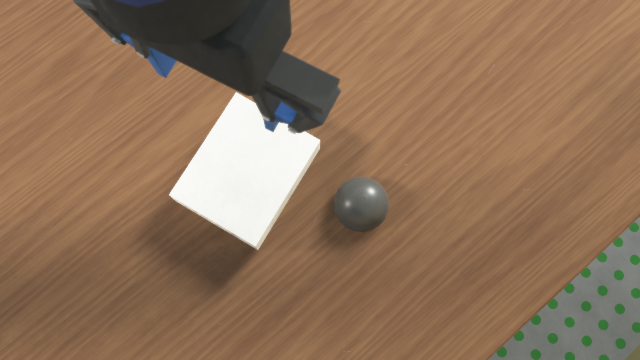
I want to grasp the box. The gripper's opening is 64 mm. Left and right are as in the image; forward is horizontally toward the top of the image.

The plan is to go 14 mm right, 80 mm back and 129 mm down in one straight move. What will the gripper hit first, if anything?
The box
